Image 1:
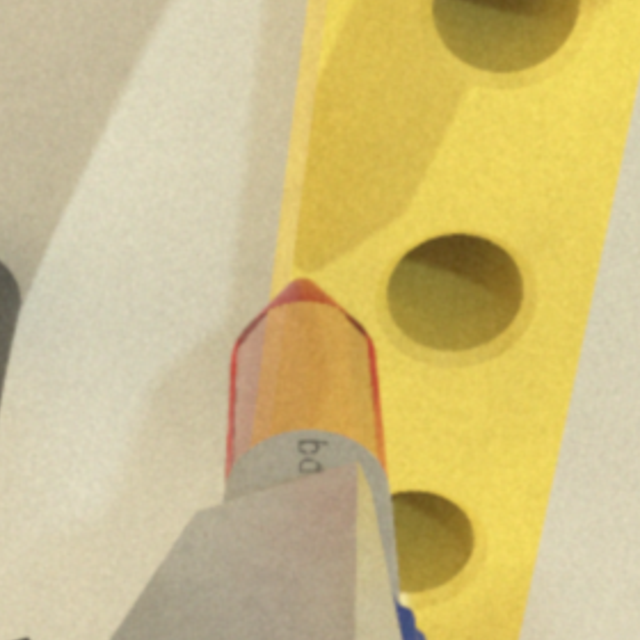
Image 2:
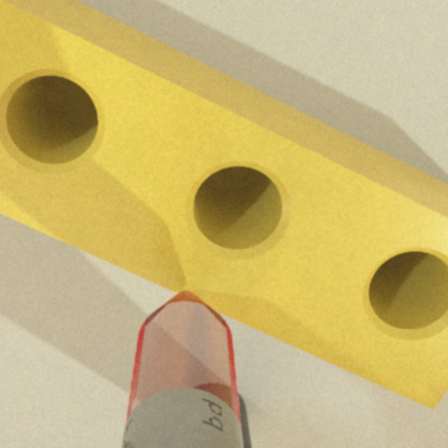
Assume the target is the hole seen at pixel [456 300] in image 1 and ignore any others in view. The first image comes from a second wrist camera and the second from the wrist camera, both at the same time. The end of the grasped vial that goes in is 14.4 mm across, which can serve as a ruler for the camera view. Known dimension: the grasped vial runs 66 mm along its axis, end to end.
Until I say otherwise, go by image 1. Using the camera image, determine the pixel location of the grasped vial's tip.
x=302, y=292
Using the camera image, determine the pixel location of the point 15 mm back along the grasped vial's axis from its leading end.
x=304, y=377
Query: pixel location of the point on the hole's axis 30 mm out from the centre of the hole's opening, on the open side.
x=488, y=481
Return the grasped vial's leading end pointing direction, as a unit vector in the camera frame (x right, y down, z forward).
[-0.05, -0.38, 0.92]
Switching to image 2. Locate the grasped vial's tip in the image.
x=186, y=299
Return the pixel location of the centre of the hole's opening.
x=238, y=211
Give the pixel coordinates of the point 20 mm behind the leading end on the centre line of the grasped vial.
x=184, y=374
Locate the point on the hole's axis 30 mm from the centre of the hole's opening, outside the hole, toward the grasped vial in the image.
x=252, y=306
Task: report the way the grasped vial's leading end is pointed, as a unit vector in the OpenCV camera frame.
[0.00, -0.24, 0.97]
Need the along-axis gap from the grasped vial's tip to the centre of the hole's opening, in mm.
3.0
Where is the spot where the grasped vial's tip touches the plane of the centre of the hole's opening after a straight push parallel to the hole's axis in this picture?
x=186, y=290
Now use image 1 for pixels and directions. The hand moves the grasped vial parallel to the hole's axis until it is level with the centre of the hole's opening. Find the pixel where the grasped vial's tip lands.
x=302, y=277
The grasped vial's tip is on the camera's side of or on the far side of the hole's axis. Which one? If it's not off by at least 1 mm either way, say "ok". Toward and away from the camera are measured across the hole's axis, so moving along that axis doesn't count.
camera's side
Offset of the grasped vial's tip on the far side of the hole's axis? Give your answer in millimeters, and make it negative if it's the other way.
-4.9
